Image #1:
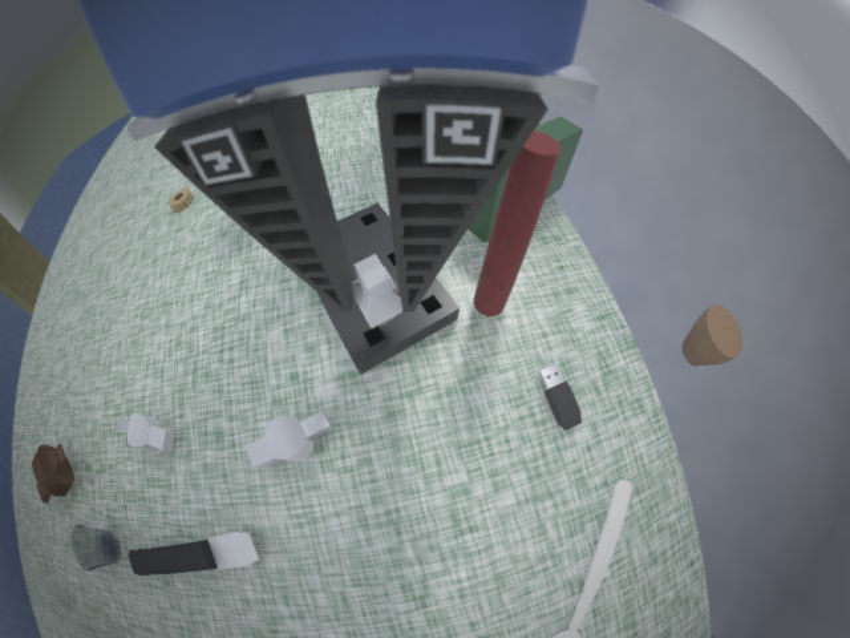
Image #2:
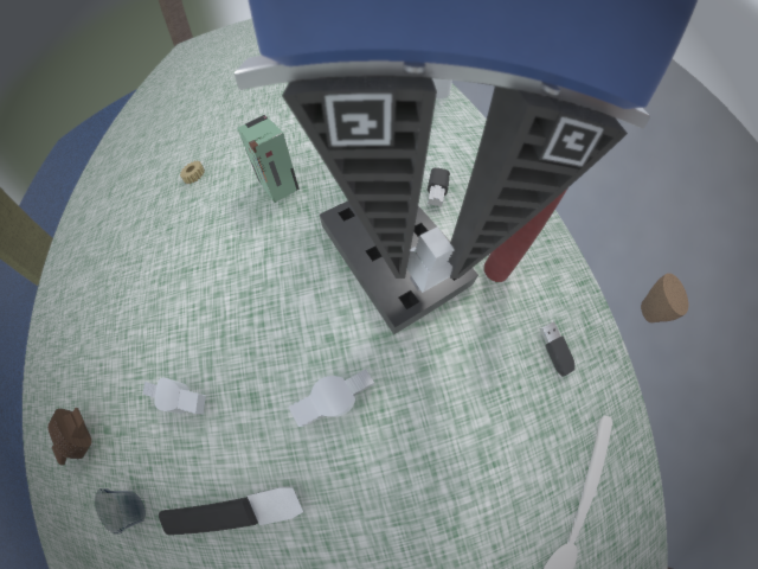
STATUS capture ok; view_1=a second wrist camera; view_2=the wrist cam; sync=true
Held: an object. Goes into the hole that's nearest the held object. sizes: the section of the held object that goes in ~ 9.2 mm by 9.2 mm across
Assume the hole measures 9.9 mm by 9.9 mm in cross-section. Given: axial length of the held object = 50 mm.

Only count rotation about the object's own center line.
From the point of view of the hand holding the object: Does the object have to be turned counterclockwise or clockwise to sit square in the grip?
clockwise
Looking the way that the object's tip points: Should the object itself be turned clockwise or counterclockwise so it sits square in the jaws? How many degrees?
clockwise, 30 degrees
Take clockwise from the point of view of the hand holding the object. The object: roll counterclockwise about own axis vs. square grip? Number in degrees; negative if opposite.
30
